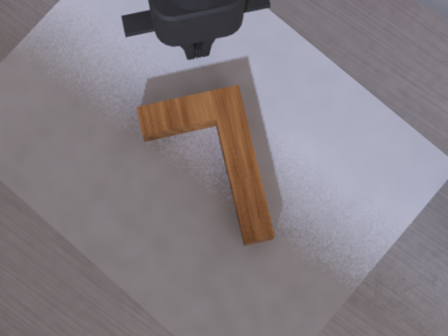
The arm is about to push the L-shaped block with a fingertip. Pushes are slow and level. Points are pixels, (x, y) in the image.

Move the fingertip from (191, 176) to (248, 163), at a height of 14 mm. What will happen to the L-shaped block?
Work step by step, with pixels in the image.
In the image, it goes mostly right.
The center of mass is at (220, 149).
The push's line passes below the center of mass.
Pushing right, below the center of mass, turns it counterclockwise.
Answer: It slides, and turns counterclockwise by about 20° (seen from above).
